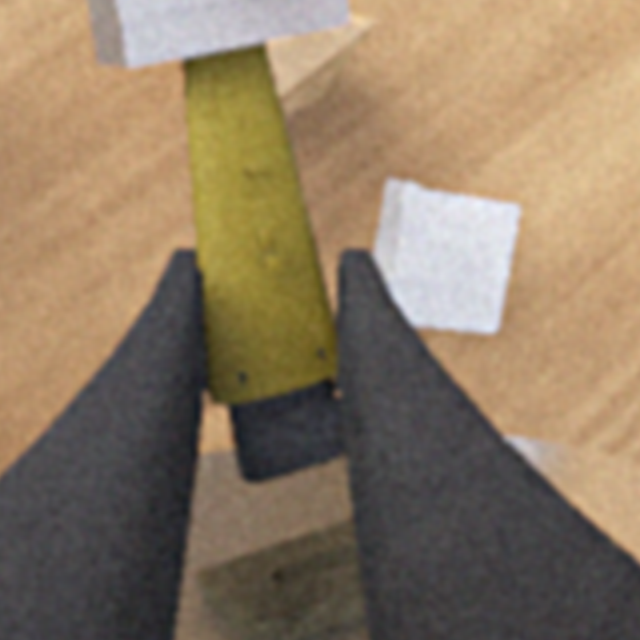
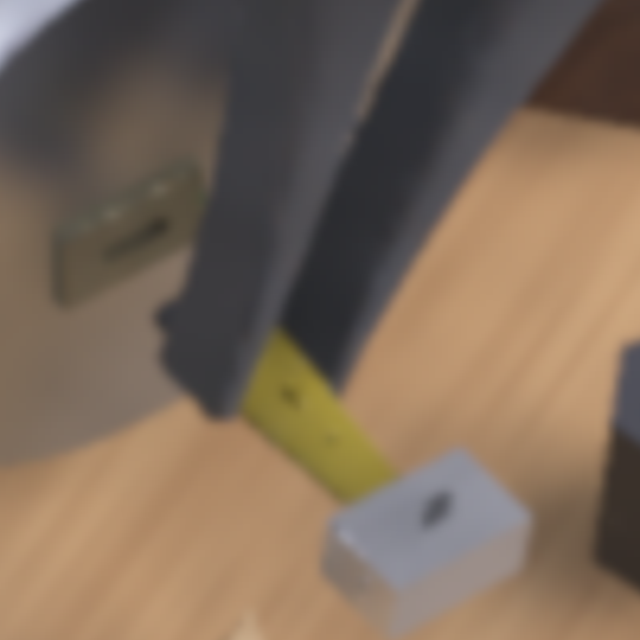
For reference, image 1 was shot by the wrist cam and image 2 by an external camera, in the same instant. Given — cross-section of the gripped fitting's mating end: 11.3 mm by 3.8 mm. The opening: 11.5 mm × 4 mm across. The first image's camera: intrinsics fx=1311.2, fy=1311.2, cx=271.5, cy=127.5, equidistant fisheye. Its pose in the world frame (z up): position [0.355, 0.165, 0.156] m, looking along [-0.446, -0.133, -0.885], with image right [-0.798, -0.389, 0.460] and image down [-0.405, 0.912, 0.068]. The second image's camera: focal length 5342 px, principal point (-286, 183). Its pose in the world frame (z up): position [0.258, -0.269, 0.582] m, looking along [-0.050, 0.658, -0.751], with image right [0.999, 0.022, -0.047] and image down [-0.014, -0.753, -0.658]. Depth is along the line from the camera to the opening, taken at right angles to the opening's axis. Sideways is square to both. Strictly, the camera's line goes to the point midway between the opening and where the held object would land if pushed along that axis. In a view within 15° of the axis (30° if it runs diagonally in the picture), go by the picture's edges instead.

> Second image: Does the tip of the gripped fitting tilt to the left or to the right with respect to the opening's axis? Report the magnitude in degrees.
1° left
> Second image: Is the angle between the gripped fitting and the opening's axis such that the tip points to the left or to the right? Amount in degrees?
1° left
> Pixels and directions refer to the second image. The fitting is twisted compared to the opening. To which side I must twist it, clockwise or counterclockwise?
Counterclockwise
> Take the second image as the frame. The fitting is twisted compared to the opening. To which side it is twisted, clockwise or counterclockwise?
Clockwise
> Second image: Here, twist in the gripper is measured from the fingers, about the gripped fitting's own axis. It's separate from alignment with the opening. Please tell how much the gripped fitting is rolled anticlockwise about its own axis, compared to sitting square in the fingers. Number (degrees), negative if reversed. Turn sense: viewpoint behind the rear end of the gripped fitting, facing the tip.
23
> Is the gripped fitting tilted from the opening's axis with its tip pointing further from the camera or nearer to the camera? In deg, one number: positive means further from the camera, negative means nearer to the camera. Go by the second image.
-1
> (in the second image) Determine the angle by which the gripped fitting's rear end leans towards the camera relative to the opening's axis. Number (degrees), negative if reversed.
-1
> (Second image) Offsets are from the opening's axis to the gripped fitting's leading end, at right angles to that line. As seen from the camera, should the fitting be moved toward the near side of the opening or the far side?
near
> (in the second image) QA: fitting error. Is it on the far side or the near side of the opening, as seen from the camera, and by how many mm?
Far side, 3 mm
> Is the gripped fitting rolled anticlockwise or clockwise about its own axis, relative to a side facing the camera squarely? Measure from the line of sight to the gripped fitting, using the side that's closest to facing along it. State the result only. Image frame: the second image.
clockwise
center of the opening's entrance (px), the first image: (325, 562)
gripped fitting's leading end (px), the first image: (293, 466)
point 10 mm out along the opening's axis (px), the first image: (313, 472)
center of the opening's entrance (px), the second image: (135, 241)
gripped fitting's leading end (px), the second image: (184, 300)
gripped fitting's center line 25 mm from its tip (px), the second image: (304, 423)
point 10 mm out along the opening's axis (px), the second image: (180, 288)
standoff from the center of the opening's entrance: 10 mm
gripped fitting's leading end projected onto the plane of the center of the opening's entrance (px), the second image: (139, 253)
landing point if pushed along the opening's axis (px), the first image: (305, 554)
